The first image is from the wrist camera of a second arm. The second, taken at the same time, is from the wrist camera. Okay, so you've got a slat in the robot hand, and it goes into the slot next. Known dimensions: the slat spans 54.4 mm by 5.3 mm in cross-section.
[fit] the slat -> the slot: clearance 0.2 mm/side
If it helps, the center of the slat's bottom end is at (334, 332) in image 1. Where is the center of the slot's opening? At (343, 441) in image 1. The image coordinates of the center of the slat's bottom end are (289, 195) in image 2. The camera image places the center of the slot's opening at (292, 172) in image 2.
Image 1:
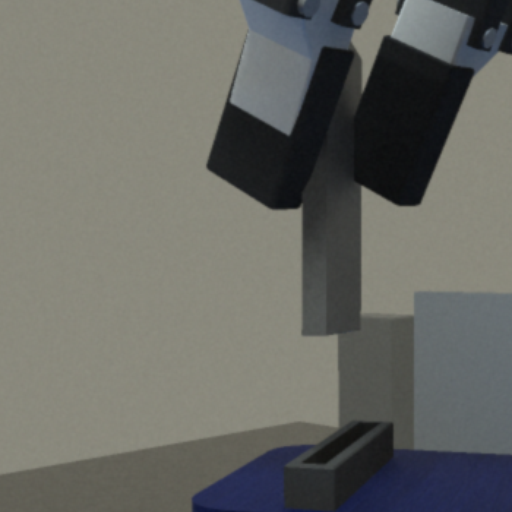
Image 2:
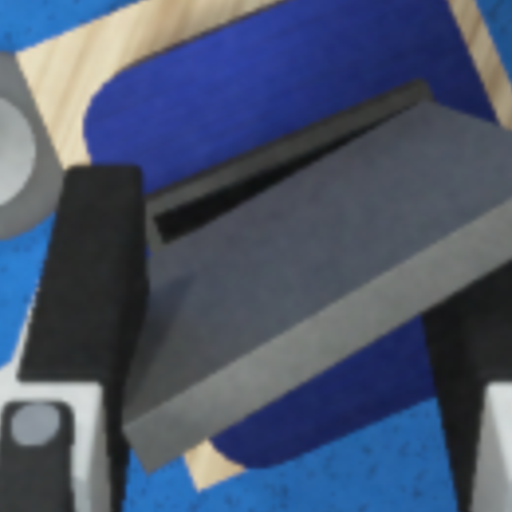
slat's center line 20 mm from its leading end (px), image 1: (334, 249)
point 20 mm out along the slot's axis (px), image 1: (343, 359)
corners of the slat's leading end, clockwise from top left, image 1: (301, 335), (340, 330), (360, 330), (326, 336)
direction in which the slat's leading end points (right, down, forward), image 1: [0.00, 1.00, 0.06]
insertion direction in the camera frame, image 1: [0.02, 0.99, 0.11]
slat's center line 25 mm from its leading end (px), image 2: (310, 224)
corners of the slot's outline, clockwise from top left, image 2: (152, 216), (419, 101), (431, 129), (163, 245)
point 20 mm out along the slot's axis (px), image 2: (300, 193)
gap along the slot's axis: 26.7 mm
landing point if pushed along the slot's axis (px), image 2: (280, 168)
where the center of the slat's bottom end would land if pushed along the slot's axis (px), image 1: (335, 442)
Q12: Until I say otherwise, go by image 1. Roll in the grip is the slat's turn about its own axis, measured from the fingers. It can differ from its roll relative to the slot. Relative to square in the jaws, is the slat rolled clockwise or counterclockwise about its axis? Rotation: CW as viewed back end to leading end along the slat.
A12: counterclockwise
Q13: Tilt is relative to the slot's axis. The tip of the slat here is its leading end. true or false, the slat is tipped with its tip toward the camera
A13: true
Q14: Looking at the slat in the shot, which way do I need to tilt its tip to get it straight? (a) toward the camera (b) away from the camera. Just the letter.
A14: b
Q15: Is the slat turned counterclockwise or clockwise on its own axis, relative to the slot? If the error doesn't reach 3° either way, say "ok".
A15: counterclockwise
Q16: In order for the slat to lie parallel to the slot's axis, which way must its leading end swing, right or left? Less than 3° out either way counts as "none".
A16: none
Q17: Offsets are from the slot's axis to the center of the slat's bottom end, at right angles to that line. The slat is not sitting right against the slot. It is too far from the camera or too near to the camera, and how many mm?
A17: Too near to the camera, by 1.2 mm.
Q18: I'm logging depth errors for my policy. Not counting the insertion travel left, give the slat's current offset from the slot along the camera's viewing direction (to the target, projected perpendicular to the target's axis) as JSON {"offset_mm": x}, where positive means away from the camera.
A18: {"offset_mm": -1.2}
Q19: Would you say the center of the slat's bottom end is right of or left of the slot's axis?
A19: left
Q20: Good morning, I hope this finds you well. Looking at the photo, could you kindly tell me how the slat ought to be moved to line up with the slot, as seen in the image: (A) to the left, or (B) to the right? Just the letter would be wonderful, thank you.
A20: B
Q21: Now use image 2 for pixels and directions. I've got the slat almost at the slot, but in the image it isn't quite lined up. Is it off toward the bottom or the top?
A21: top
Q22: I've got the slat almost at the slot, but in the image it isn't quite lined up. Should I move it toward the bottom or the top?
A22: bottom
